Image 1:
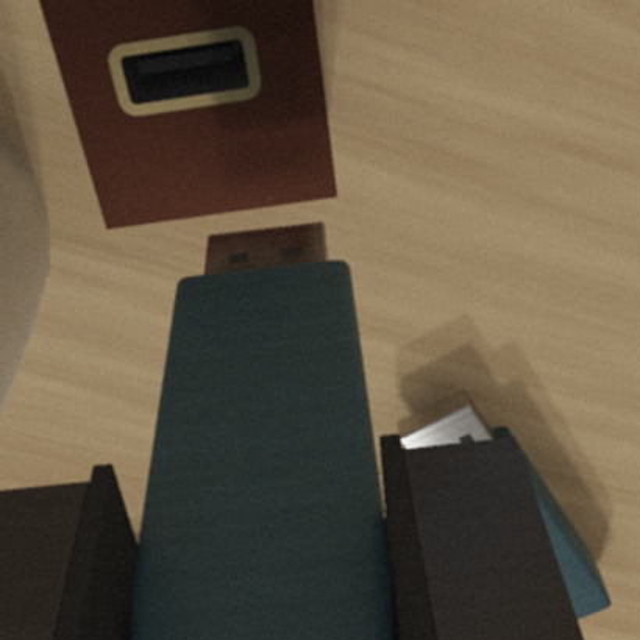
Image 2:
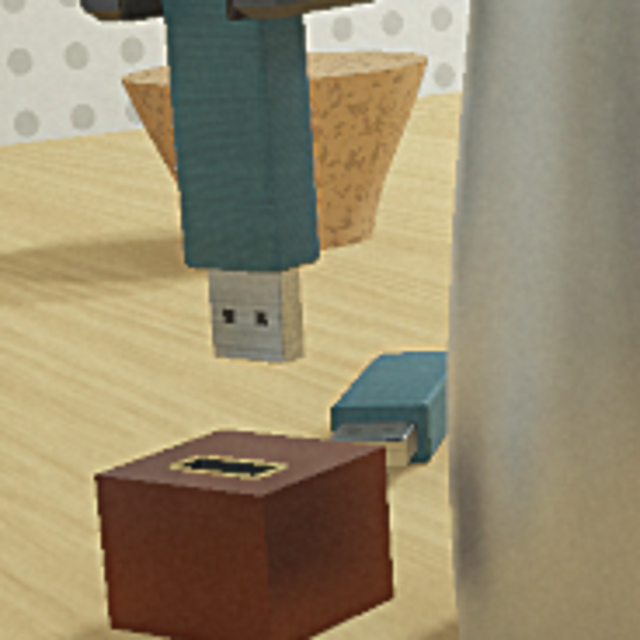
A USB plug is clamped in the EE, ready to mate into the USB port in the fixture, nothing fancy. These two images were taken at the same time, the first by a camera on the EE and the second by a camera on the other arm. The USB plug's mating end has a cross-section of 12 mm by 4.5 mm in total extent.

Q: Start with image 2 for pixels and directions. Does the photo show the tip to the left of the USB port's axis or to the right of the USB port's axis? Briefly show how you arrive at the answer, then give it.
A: Tip at (259, 357), USB port at (227, 467)
Gap along the axis ≈ 10.2 mm
Pushed straight in, it lands at (265, 434)
Its miss has a component of 40.3 px right
Scale that way ≈ 7.84 px/mm
Offset = 40.3 / 7.84 = 5.1 mm
So: Right

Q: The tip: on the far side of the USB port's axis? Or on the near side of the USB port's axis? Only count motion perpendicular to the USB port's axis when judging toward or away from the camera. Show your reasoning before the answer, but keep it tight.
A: Image 2: tip at (259, 357), USB port at (227, 467)
Image 1: tip at (268, 246), USB port at (185, 72)
Let g be the gap along the axis, d the offset away from image 2's camera, and s the offset to the right in image 2
s ≈ 5.1 mm
In image 2 it looks 13.7 mm out along the axis: 0.97 g + 0.24 d = 13.7
In image 1 it looks 11.9 mm across the axis (right is positive): 0.89 d - 0.45 s = 11.9
Solving: g = 10.2 mm, d = 15.9 mm
So: Far side

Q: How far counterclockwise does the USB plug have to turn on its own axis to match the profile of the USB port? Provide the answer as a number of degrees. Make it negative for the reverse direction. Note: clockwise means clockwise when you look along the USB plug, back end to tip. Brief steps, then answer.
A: Across its tip, its midline runs from (223, 354) to (295, 361)
Matched to the USB port, that would run from (223, 354) to (296, 361)
So it's rolled about 1° clockwise
So: 1

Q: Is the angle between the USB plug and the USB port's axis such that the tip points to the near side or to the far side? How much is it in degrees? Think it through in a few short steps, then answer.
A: If it were straight, the USB plug would be seen about 79° from end-on
It's seen about 79° from end-on
Its back end leans 79 - 79 = 0°
So: 0°
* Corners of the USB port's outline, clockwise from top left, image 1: (119, 56), (242, 37), (250, 87), (131, 105)
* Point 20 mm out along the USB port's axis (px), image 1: (168, 151)
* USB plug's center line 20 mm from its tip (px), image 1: (268, 361)
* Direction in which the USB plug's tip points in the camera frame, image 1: [-0.02, -0.60, 0.80]
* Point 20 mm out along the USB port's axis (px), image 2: (214, 307)
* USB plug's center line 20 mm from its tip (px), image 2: (247, 201)
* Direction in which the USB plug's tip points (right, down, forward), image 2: [0.06, 0.94, 0.33]
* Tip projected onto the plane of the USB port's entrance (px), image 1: (268, 202)

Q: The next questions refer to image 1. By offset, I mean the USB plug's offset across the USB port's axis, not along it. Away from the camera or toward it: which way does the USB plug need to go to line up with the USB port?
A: toward
